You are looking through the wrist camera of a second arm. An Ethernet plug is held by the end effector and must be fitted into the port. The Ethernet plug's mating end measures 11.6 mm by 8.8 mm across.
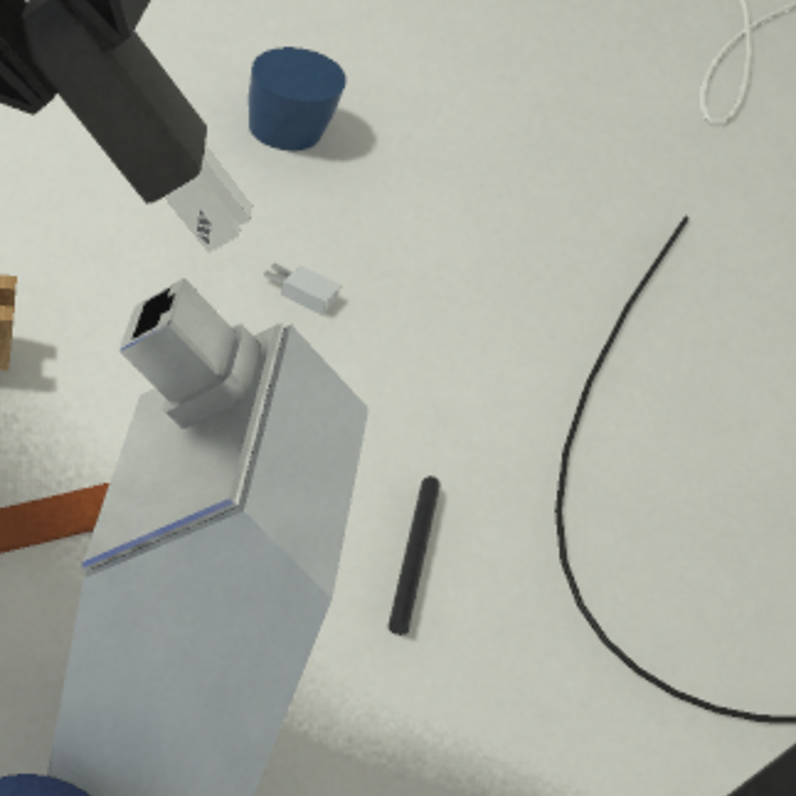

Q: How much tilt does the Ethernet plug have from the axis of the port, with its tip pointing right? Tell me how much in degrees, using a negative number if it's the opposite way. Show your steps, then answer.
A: Tip at (226, 228)
50 mm back along its center line: (57, 10)
If it were straight, that would be at (39, 23)
The difference has a component of 20.7 px right
At about 6.19 px/mm, that's 20.7 / 6.19 = 3.3 mm
Its rear end leans asin(3.3 / 50) = 4° that way, so its tip points left
So: -4
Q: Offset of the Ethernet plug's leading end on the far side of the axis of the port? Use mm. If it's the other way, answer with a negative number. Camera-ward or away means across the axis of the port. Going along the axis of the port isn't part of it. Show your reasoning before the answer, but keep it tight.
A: Tip at (226, 228), port at (151, 313)
Gap along the axis ≈ 7.8 mm
Pushed straight in, it lands at (253, 257)
Its miss has a component of 29.1 px towards the camera
Scale that way ≈ 1.98 px/mm
Offset = 29.1 / 1.98 = 14.7 mm
So: -14.7
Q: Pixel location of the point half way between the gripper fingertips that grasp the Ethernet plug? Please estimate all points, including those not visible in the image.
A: (92, 58)
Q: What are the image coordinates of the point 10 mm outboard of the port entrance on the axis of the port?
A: (117, 279)
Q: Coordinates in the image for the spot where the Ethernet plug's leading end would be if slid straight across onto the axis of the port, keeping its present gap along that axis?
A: (125, 286)
